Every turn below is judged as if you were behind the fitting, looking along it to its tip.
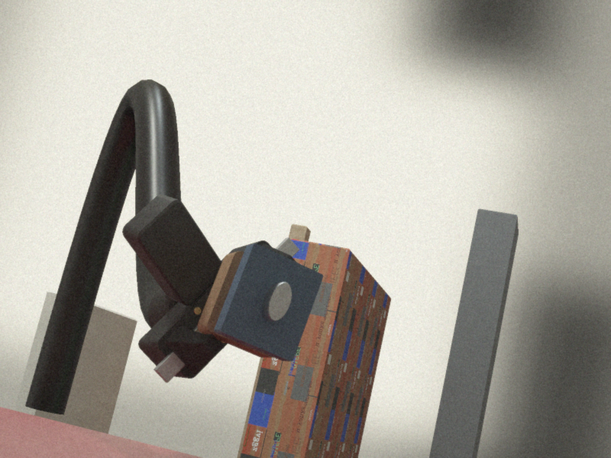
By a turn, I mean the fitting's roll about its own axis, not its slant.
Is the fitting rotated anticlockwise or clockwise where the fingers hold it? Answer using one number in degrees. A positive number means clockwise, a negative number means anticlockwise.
24
